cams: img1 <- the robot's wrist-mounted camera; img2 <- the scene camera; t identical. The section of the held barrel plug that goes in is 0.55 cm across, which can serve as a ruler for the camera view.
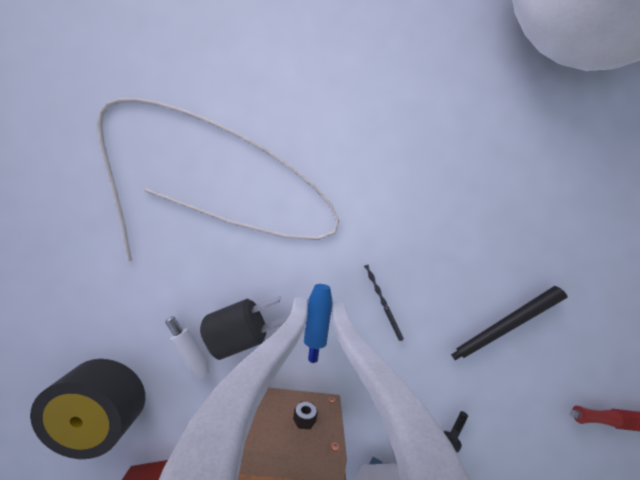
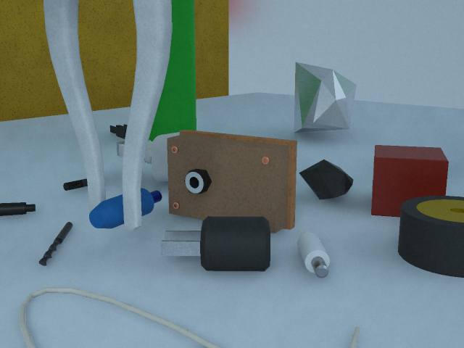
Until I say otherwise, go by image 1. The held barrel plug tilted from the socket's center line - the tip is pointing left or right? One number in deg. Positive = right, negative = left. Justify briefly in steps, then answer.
Tip at (312, 361)
30 mm back along its center line: (319, 307)
If it were straight, that would be at (320, 307)
The difference has a component of 0.4 px left
At about 1.97 px/mm, that's 0.4 / 1.97 = 0.2 mm
Its back end leans asin(0.2 / 30) = 0° that way
=> 0
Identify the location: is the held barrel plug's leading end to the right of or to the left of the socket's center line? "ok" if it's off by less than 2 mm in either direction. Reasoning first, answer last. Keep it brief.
Tip at (312, 361), socket at (306, 410)
Gap along the axis ≈ 29.9 mm
Pushed straight in, it lands at (306, 410)
Its miss has a component of 0.1 px left
Scale that way ≈ 1.83 px/mm
Offset = 0.1 / 1.83 = 0.1 mm
=> ok
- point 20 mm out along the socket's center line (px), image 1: (310, 377)
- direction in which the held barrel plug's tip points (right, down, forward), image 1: [-0.12, 0.98, 0.17]
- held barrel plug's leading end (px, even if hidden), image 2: (158, 195)
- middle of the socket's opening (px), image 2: (194, 182)
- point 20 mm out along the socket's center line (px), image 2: (170, 191)
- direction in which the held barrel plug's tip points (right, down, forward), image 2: [0.51, -0.21, 0.84]
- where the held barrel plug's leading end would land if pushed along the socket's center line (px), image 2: (194, 182)
